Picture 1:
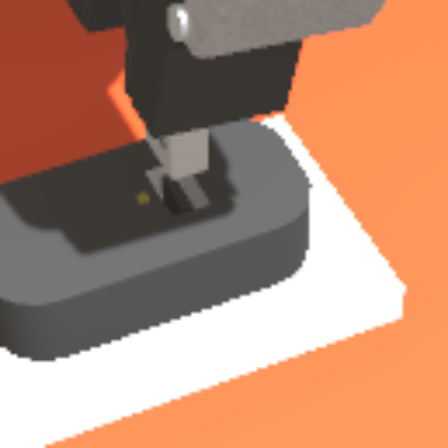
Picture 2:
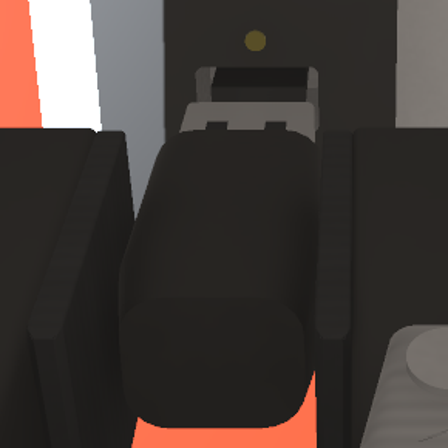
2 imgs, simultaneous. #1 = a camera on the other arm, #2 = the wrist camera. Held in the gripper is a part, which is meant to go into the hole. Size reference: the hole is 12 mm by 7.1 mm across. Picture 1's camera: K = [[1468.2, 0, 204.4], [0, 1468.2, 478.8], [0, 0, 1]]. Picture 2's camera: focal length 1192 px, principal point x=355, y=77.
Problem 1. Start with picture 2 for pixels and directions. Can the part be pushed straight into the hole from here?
Yes. It's lined up and straight, so guide it straight in.
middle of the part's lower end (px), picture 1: x=176, y=153
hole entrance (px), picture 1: x=177, y=188
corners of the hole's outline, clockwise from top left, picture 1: x=144, y=171, x=182, y=159, x=211, y=204, x=172, y=217
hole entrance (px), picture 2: x=257, y=100
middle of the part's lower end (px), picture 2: x=251, y=134
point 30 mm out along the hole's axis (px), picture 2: x=229, y=260
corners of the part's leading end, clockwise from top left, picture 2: x=186, y=101, x=314, y=100, x=315, y=166, x=190, y=167
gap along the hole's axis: 7.6 mm
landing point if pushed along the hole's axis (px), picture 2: x=257, y=101
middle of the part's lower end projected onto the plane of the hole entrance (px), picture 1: x=178, y=187
